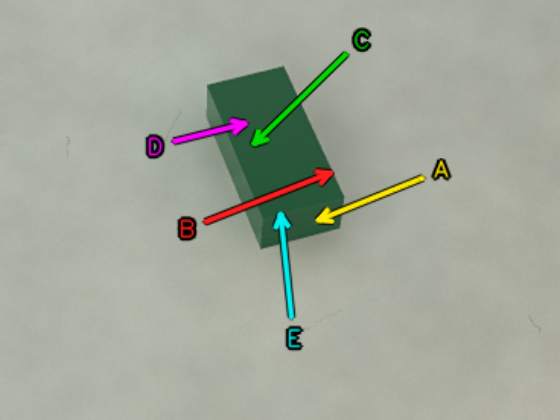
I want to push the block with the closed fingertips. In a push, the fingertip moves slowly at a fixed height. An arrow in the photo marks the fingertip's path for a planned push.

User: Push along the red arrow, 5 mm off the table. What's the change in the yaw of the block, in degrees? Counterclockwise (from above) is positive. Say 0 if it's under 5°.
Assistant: 59
